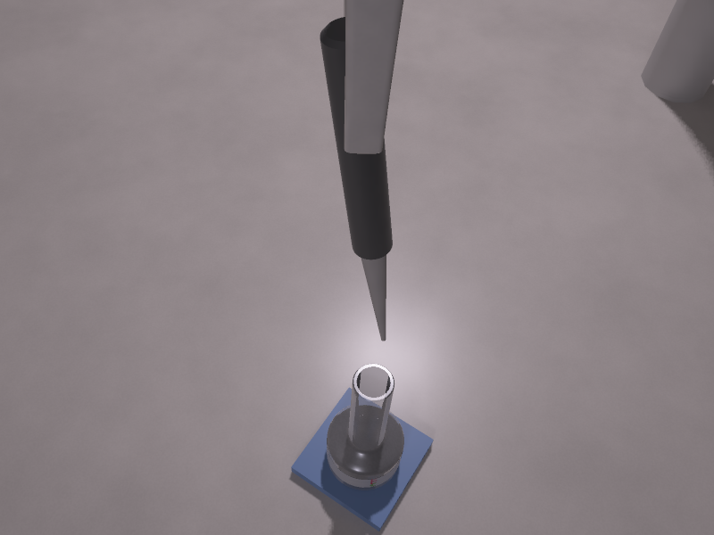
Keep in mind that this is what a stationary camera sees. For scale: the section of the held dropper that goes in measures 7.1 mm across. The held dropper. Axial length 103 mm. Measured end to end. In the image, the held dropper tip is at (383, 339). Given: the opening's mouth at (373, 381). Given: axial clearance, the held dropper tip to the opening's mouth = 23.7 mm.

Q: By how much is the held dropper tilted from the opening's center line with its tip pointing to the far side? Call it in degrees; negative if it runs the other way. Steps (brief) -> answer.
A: If it were straight, the held dropper would be seen about 30° from end-on
It's seen about 33° from end-on
Its rear end leans 33 - 30 = 3° to the far side, so its tip points to the near side
=> -3
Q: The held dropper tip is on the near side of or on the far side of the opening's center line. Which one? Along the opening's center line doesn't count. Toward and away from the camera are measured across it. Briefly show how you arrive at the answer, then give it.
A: Tip at (383, 339), opening at (373, 381)
Gap along the axis ≈ 23.7 mm
Pushed straight in, it lands at (378, 374)
Its miss has a component of 8.1 px to the far side
Scale that way ≈ 2.73 px/mm
Offset = 8.1 / 2.73 = 3.0 mm
=> far side
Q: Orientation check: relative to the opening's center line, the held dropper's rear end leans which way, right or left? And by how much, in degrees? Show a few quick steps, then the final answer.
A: Tip at (383, 339)
50 mm back along its center line: (370, 228)
If it were straight, that would be at (398, 236)
The difference has a component of 29.5 px left
At about 4.13 px/mm, that's 29.5 / 4.13 = 7.1 mm
Its rear end leans asin(7.1 / 50) = 8° that way, so its tip points right
=> 8° left
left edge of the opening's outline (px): (356, 379)
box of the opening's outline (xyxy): [356, 366, 390, 397]
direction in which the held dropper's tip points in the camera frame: [0.10, 0.63, 0.77]
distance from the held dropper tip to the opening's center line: 3.2 mm
